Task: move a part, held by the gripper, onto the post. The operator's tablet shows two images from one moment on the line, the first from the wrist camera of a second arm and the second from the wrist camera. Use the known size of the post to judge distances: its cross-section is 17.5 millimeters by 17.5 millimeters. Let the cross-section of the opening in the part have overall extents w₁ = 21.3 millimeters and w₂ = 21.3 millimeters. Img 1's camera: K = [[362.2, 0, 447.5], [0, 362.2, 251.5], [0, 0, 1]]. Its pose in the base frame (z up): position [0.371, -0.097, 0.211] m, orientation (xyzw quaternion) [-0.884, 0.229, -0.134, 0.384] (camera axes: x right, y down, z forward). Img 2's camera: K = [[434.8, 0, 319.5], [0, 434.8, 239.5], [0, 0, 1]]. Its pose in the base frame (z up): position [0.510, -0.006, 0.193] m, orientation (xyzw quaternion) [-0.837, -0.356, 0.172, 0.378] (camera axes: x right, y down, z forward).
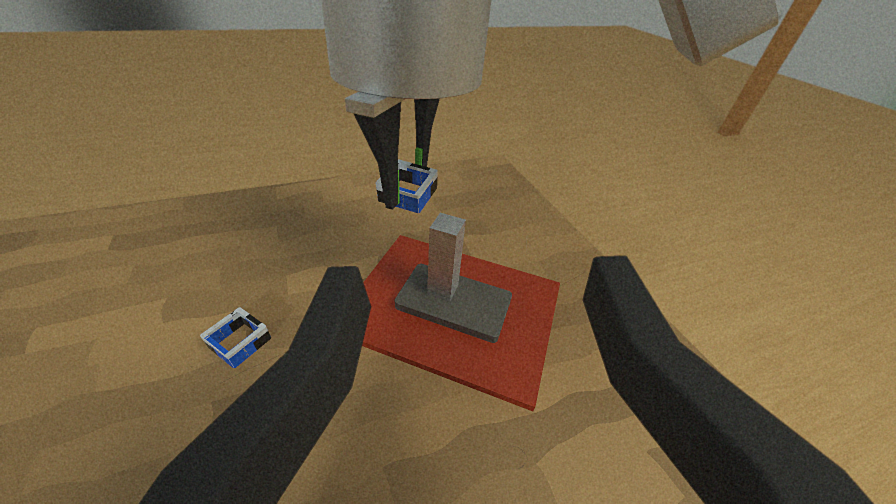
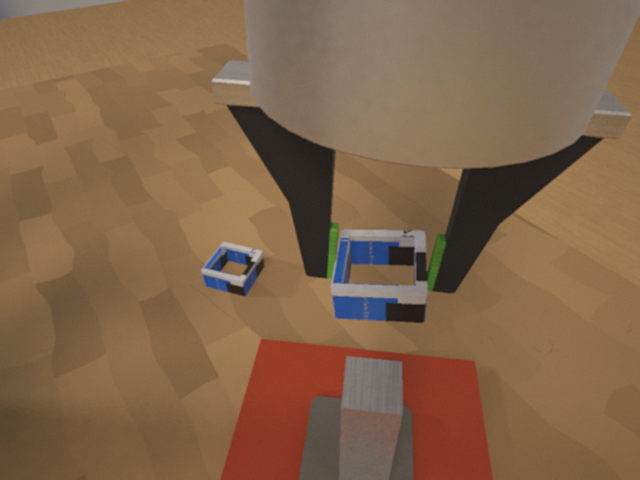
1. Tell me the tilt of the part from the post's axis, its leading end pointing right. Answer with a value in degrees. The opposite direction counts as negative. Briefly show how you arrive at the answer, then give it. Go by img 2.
Leading end at (380, 287)
10 mm back along its center line: (380, 266)
If it were straight, that would be at (383, 266)
The difference has a component of 2.9 px left
At about 3.24 px/mm, that's 2.9 / 3.24 = 0.9 mm
Its top leans asin(0.9 / 10) = 5° that way, so its leading end points right
Answer: 5
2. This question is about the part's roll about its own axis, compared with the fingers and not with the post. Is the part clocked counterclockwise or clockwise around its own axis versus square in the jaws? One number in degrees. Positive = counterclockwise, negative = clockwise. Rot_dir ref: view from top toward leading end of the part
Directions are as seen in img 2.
-1
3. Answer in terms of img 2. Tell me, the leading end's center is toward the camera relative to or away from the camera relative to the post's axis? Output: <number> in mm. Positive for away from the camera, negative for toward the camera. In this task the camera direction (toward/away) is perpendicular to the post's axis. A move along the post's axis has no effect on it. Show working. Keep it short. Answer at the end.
Img 2: leading end at (380, 287), post at (372, 383)
Img 1: leading end at (408, 194), post at (448, 223)
Let g be the gap along the axis, d the offset away from img 2's camera, and s the offset to the right in img 2
s ≈ -0.7 mm
In img 2 it looks 30.0 mm out along the axis: 0.52 g + 0.86 d = 30.0
In img 1 it looks 15.9 mm out along the axis: 0.79 g + 0.22 d + 0.57 s = 15.9
Solving: g = 13.1 mm, d = 26.9 mm
Answer: 26.9
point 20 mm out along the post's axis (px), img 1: (450, 196)
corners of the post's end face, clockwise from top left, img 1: (440, 212), (465, 219), (456, 235), (429, 227)
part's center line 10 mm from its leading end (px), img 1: (407, 180)
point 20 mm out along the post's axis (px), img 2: (377, 343)
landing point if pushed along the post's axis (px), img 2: (378, 313)
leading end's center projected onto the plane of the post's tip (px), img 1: (408, 212)
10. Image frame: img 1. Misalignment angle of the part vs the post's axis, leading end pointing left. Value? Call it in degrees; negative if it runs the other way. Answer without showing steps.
-1
